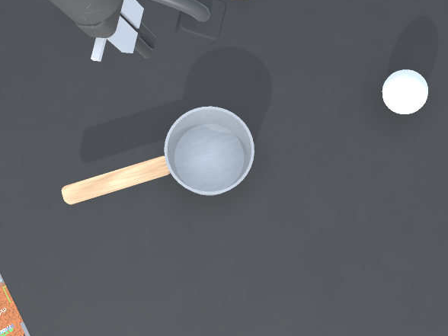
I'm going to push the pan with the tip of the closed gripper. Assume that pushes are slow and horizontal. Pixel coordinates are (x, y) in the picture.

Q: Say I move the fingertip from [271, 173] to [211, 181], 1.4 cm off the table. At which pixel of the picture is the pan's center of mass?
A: [200, 157]

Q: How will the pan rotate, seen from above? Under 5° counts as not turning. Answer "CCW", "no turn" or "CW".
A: CW
